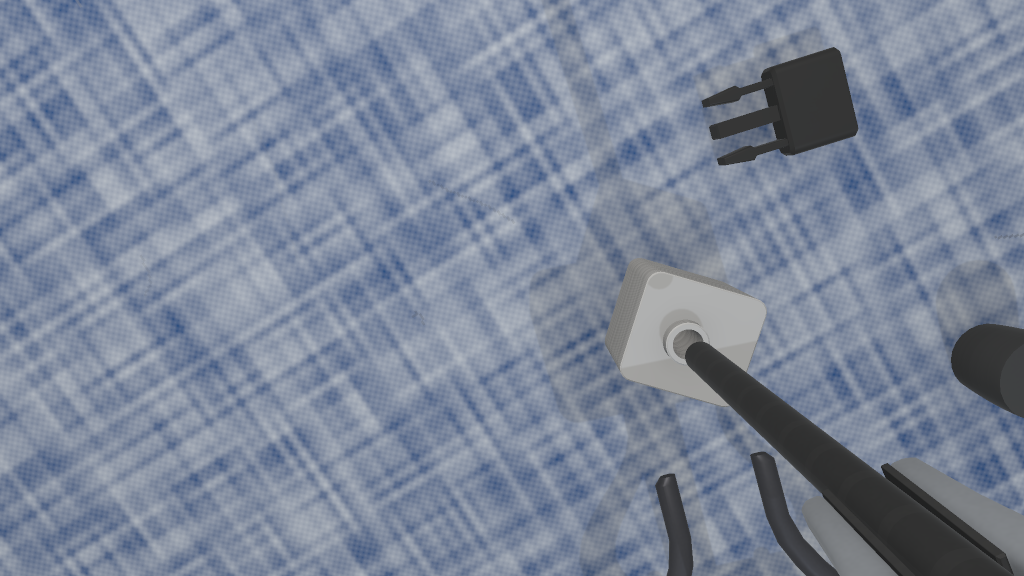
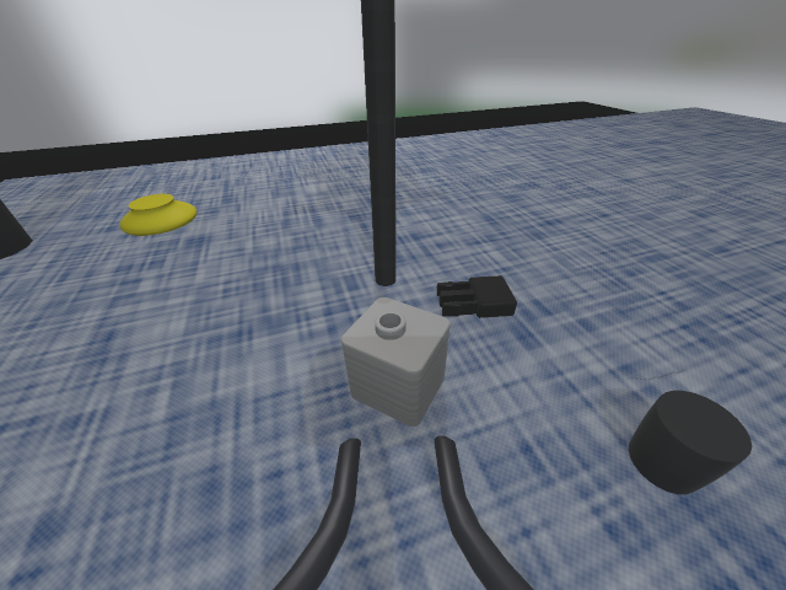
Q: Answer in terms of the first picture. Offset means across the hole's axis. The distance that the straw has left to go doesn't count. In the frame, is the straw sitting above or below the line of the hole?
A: Above

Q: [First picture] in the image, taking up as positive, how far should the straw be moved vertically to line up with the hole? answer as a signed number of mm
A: -1.2 mm

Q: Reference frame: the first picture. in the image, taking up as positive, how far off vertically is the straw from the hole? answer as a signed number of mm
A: +1.2 mm

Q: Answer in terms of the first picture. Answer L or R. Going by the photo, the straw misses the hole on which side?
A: L
